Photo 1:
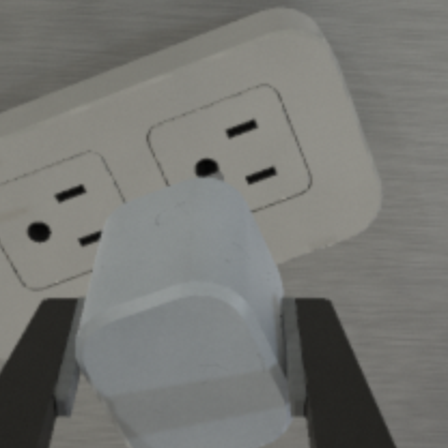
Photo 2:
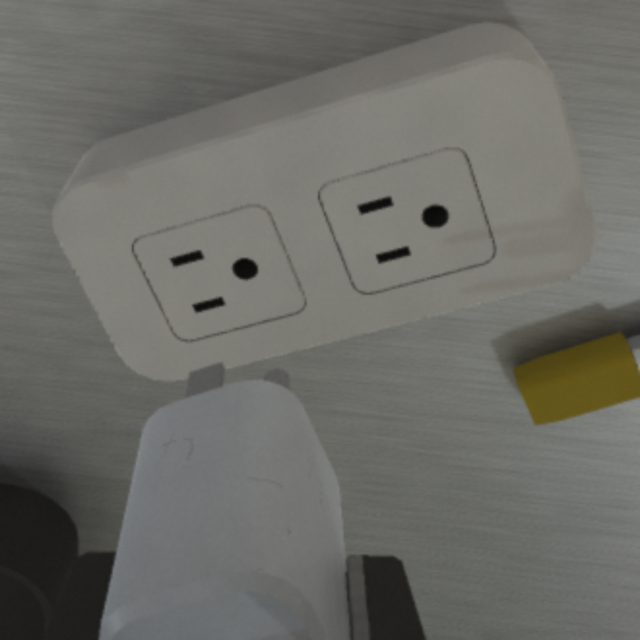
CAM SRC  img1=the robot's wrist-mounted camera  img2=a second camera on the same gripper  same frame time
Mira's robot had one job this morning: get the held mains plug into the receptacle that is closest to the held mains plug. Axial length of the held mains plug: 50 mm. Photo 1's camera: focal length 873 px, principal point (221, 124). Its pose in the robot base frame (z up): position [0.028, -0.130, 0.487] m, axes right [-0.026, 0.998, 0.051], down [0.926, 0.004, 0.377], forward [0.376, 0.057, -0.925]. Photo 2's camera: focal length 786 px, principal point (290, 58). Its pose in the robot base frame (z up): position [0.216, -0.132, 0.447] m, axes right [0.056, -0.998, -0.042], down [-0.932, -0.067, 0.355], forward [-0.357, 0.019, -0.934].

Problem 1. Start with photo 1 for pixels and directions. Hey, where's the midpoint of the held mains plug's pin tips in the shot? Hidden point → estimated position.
(196, 214)
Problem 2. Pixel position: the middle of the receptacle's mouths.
(230, 160)
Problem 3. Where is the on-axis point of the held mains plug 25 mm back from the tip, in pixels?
(192, 286)
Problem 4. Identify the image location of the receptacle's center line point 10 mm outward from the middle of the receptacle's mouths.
(233, 179)
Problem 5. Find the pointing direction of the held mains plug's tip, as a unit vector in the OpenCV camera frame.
[0.00, -0.40, 0.92]
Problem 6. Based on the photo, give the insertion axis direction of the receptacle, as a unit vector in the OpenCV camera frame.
[-0.05, -0.38, 0.92]
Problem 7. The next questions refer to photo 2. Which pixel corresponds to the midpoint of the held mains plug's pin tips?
(246, 386)
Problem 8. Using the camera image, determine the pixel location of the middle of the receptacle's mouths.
(219, 275)
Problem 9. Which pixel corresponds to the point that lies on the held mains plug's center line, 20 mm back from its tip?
(241, 478)
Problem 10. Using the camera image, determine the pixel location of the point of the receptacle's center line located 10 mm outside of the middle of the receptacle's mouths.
(213, 305)
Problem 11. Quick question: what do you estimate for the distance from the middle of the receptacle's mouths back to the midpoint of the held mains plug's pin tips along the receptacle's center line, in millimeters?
29.5 mm
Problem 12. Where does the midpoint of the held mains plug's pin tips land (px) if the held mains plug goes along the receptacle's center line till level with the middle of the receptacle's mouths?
(259, 285)
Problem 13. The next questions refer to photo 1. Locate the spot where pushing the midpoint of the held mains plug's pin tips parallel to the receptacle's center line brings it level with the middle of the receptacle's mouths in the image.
(192, 153)
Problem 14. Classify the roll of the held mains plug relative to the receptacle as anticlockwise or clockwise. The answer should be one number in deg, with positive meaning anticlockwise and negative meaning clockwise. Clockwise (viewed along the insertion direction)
1
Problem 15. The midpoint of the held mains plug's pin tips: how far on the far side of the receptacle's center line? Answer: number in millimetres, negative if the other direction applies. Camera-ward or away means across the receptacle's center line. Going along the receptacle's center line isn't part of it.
-2.7
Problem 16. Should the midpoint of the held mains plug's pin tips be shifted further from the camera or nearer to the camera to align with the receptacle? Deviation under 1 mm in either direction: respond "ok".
Further
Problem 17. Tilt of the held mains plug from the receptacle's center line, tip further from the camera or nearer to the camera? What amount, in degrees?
Nearer, 1°
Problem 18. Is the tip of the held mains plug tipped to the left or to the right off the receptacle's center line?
Right
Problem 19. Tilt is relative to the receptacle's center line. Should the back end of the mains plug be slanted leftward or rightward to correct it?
It should be slanted rightward.
